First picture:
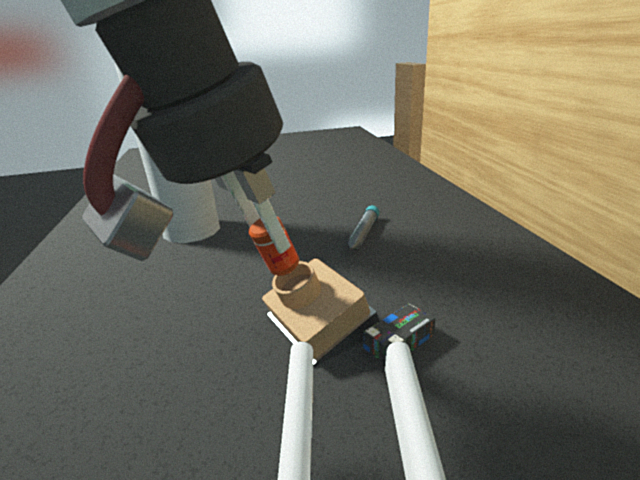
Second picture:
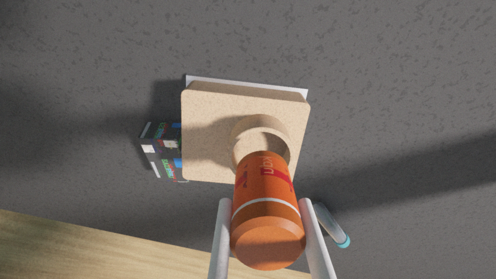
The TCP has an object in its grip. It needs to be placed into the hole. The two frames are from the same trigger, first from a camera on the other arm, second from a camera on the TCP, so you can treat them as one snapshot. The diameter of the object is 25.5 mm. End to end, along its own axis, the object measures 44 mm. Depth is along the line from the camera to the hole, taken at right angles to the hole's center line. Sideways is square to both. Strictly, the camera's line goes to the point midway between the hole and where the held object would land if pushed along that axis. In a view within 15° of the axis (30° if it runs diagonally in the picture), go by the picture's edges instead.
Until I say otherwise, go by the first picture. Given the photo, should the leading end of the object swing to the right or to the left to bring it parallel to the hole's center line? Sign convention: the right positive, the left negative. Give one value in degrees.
0
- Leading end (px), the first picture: [285, 266]
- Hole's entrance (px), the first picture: [292, 276]
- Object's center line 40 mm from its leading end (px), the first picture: [265, 228]
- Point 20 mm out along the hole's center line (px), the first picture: [283, 259]
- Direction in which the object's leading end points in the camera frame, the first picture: [0.31, 0.75, 0.59]
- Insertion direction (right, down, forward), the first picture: [0.32, 0.75, 0.58]
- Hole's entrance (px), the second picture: [260, 158]
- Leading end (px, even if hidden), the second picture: [261, 170]
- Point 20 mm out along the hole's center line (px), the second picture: [262, 180]
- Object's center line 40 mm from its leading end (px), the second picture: [267, 239]
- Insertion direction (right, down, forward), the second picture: [0.00, -0.45, 0.89]
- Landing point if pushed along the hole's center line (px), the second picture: [260, 156]
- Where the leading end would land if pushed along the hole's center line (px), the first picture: [291, 278]
